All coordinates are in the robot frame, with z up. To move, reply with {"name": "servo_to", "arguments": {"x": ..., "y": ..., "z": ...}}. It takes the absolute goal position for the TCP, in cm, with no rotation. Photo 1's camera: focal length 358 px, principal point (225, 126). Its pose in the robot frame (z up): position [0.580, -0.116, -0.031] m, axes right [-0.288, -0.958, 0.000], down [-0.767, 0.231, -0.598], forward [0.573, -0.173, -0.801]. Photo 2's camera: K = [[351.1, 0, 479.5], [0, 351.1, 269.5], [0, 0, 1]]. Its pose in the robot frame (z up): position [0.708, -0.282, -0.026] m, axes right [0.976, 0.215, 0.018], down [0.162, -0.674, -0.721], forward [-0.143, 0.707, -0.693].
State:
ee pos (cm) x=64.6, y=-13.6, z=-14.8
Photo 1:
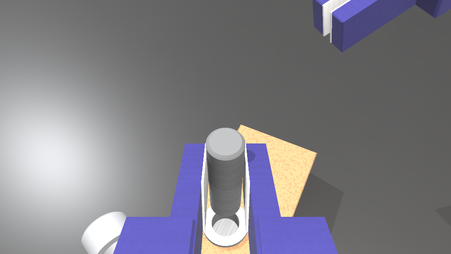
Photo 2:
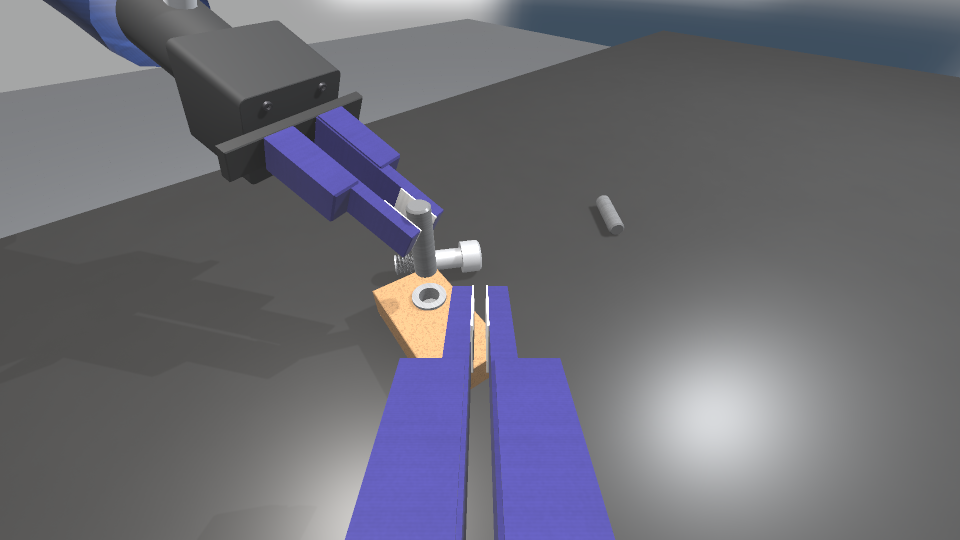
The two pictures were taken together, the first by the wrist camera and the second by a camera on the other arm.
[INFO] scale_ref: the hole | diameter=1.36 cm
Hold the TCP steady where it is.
{"name": "servo_to", "arguments": {"x": 64.6, "y": -13.6, "z": -14.8}}

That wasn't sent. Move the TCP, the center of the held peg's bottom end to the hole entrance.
{"name": "servo_to", "arguments": {"x": 64.6, "y": -13.6, "z": -17.0}}
